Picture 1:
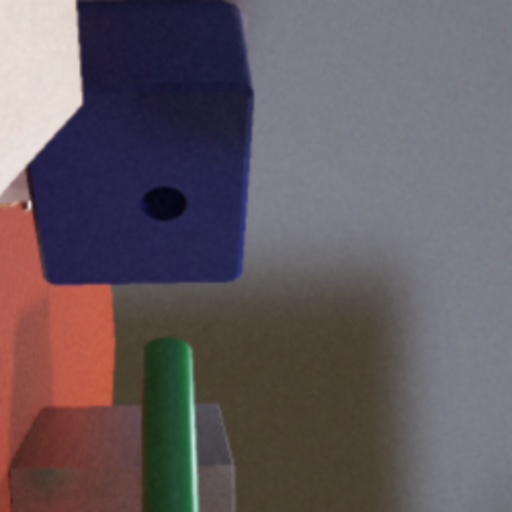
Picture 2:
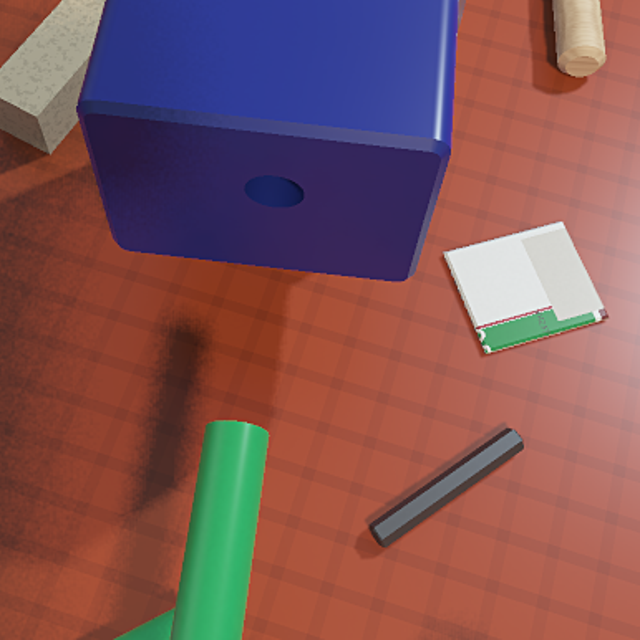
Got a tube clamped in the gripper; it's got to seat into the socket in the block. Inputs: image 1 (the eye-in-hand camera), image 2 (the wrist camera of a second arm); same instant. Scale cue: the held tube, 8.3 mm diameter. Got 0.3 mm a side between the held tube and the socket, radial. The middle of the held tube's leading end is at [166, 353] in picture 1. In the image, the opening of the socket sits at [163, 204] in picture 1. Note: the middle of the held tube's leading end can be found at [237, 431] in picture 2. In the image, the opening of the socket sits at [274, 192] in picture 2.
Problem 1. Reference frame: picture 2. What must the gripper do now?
It's lined up and straight, so slide it straight in.

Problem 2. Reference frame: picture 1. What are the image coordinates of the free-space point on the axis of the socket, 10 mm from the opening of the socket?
[164, 240]

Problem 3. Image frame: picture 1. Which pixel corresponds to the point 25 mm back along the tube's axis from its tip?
[169, 485]

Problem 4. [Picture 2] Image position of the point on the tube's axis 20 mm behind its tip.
[213, 590]

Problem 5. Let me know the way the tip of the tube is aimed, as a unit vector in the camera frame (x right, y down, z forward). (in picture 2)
[0.11, -0.88, 0.47]

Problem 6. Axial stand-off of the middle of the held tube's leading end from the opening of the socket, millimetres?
36.7 mm

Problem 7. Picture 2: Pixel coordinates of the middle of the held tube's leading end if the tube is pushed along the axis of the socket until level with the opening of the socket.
[272, 192]

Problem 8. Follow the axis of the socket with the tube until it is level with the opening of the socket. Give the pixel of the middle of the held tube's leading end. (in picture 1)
[163, 203]

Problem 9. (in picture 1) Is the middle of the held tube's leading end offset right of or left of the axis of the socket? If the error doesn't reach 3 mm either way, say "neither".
neither
